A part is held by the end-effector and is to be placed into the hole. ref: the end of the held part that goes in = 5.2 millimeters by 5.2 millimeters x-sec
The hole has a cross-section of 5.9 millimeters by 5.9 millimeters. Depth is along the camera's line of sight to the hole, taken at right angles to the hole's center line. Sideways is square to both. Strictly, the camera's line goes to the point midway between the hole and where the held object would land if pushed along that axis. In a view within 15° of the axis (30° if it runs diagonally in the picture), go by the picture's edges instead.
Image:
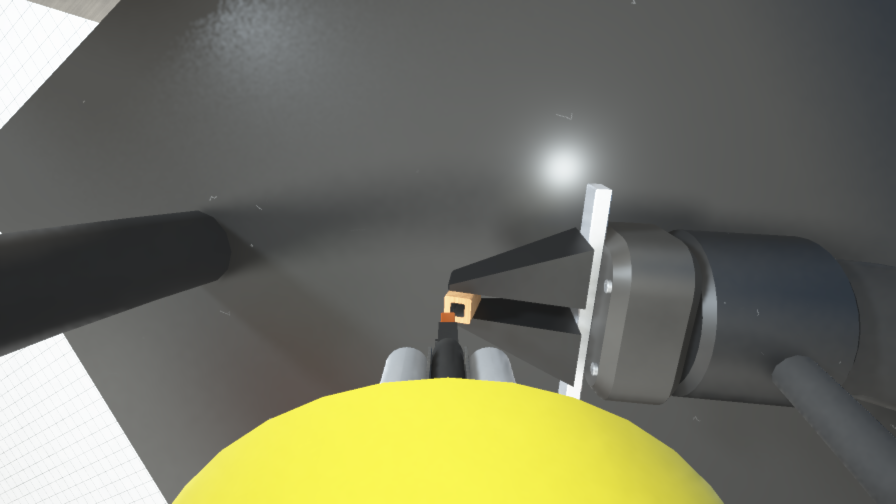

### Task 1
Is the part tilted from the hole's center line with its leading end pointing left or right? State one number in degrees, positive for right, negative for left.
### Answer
-12

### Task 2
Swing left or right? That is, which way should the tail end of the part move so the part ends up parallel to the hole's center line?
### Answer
Left

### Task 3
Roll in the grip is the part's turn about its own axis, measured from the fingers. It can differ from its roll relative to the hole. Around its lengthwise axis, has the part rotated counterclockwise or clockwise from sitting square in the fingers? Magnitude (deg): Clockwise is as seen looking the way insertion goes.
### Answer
0°

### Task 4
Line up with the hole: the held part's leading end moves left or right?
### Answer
Right

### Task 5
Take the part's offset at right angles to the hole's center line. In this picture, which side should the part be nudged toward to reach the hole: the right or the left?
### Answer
It should be nudged toward the right.

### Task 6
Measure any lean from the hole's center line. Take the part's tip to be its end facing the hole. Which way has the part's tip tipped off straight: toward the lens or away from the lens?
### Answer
Away from the lens, by 8°.

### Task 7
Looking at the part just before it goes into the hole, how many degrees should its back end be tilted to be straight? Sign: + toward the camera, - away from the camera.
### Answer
-8°

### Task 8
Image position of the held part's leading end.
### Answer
x=448, y=318

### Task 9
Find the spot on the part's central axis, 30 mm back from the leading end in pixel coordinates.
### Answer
x=448, y=359

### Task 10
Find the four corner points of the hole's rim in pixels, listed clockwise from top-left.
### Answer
x=450, y=302, x=465, y=304, x=464, y=317, x=449, y=315

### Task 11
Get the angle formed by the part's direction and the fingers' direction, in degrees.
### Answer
0°

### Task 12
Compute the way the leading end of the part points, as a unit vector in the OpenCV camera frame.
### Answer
[0.00, -0.26, 0.96]

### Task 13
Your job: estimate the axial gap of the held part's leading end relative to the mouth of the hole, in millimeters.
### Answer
8.9 mm

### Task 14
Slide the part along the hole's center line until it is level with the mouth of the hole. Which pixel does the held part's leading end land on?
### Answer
x=453, y=309

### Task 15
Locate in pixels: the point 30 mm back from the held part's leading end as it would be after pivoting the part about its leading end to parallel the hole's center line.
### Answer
x=423, y=360

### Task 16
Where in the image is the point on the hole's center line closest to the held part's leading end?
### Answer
x=451, y=319
